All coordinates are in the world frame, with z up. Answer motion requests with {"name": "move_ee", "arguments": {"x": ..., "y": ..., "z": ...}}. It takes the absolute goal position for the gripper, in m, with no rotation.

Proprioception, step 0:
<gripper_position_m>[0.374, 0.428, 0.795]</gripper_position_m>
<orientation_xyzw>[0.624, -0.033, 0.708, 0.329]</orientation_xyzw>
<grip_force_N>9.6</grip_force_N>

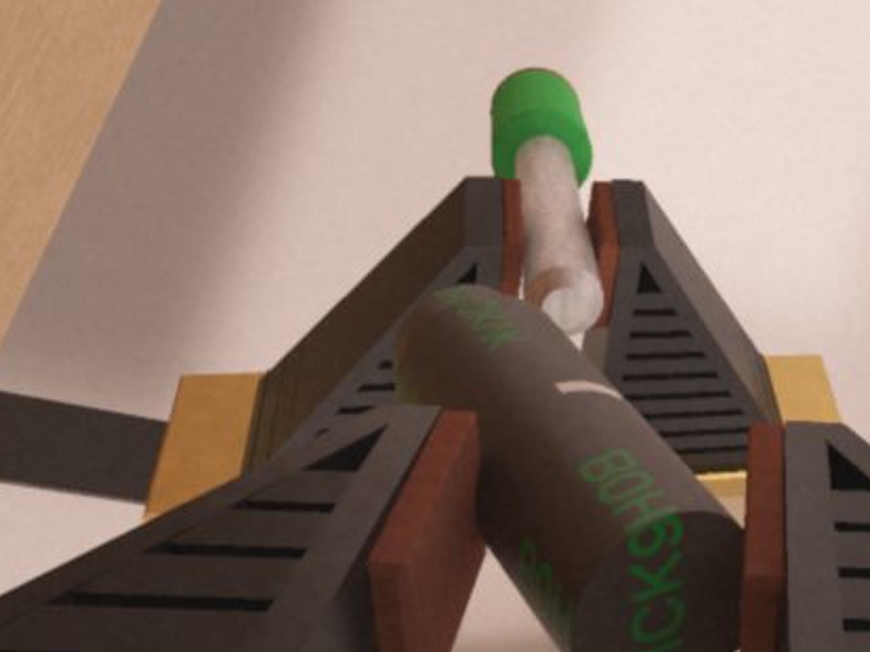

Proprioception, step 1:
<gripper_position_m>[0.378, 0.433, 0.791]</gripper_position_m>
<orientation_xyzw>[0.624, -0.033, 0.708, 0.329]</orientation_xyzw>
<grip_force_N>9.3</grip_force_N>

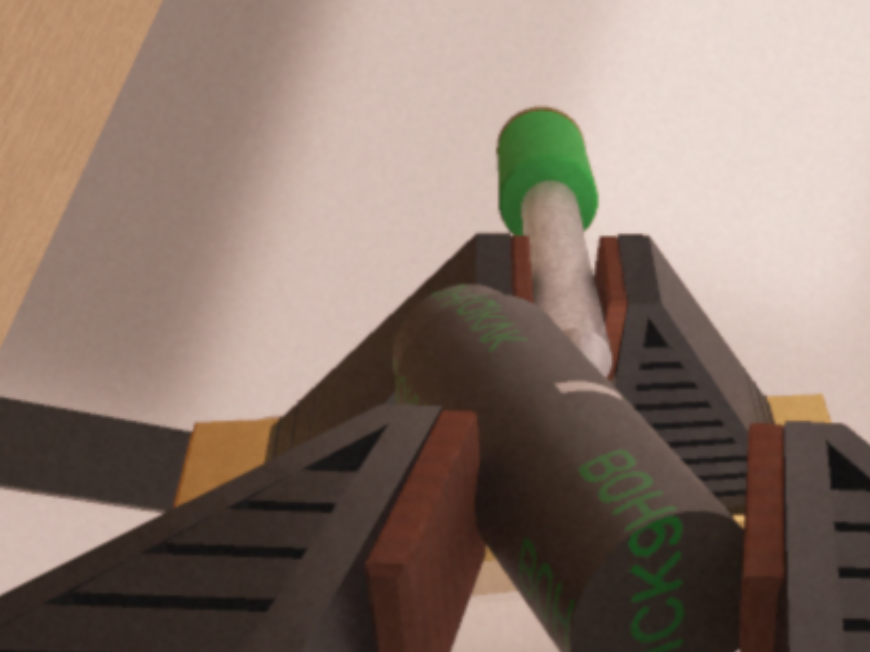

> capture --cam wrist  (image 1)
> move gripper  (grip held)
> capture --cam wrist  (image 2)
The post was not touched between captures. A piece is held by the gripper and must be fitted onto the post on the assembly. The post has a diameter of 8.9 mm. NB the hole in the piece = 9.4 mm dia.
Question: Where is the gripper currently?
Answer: [0.378, 0.433, 0.791]

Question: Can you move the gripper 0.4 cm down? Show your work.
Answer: Now at [0.378, 0.433, 0.791]
Move by [0.000, 0.000, -0.004]
x: 0.378 + 0.000 = 0.378
y: 0.433 + 0.000 = 0.433
z: 0.791 - 0.004 = 0.787
=> {"name": "move_ee", "arguments": {"x": 0.378, "y": 0.433, "z": 0.787}}

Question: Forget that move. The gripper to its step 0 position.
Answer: {"name": "move_ee", "arguments": {"x": 0.374, "y": 0.428, "z": 0.795}}
